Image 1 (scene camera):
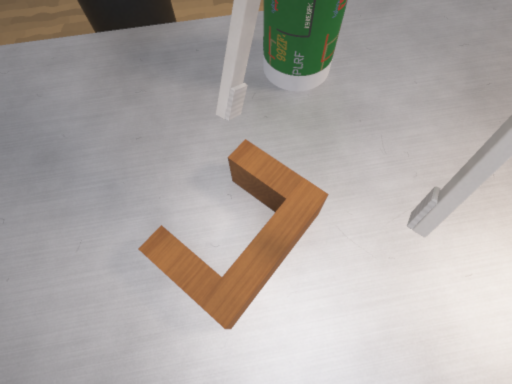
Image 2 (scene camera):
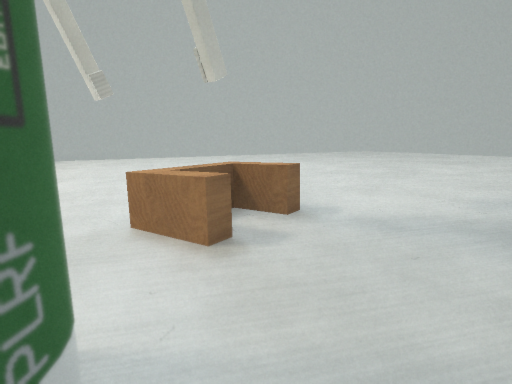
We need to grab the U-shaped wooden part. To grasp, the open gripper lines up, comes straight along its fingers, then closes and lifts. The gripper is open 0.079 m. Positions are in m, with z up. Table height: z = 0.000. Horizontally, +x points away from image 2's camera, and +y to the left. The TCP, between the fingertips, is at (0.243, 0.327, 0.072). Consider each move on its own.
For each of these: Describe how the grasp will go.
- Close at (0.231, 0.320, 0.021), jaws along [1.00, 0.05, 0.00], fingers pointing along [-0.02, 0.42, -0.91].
A finger hits the U-shaped wooden part on the way in.
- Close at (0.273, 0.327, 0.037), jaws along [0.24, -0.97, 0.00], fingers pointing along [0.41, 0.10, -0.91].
The fingers miss it, and close on air.
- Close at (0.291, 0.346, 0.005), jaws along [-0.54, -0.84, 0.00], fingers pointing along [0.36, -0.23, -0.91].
A finger hits the U-shaped wooden part on the way in.
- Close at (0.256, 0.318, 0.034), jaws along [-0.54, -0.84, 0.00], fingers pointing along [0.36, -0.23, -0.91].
The fingers miss it, and close on air.
